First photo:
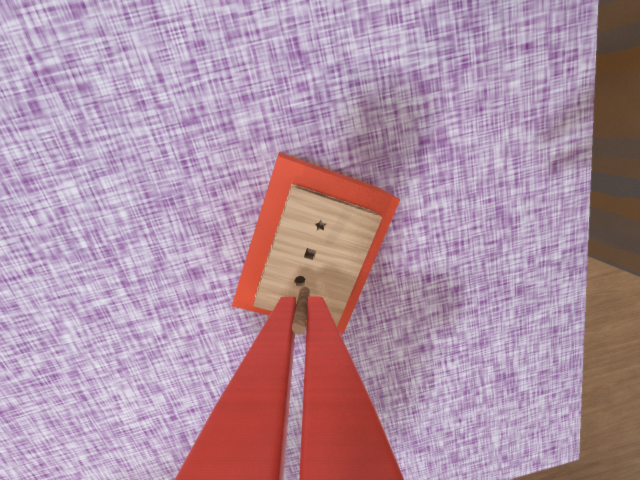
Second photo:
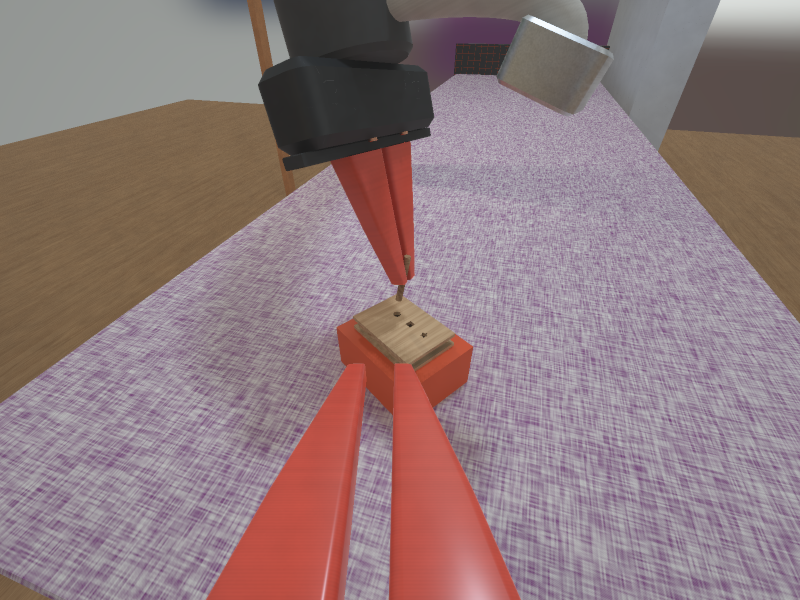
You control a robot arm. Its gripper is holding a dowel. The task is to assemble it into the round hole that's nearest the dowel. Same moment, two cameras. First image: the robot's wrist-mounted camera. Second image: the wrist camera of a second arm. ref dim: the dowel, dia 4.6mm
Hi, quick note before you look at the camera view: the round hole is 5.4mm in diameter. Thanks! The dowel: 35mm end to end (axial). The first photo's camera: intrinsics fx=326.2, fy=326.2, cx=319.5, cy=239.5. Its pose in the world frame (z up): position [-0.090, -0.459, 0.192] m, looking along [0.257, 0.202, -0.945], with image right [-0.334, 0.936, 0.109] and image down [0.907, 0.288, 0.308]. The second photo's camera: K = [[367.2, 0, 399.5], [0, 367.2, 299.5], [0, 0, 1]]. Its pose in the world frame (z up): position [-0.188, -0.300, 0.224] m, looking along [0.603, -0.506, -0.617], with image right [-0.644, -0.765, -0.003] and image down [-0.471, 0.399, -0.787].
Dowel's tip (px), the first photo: (304, 291)
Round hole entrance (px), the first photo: (300, 281)
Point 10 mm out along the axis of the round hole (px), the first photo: (301, 290)
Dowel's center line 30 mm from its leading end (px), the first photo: (299, 321)
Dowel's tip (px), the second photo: (398, 299)
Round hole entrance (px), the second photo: (397, 314)
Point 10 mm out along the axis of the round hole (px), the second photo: (397, 303)
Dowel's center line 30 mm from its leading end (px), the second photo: (406, 263)
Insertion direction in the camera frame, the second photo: [0.00, 0.79, 0.62]
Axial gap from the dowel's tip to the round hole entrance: 15 mm
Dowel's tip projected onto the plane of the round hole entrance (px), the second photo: (398, 316)
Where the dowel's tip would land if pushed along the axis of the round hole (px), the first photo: (302, 277)
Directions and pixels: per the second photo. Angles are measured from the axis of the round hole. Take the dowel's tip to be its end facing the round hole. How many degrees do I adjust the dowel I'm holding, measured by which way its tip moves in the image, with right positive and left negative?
10°
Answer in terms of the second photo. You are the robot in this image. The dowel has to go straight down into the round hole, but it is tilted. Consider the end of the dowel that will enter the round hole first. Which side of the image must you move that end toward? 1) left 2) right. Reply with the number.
2
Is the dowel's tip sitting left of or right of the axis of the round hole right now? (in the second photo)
Right
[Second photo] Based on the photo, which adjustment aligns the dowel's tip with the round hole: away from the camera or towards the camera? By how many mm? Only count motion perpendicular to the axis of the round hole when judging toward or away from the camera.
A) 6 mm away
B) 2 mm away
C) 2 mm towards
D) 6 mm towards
B
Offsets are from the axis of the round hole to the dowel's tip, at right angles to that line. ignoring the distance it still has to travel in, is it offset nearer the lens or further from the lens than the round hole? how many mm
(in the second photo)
nearer the lens, 2 mm
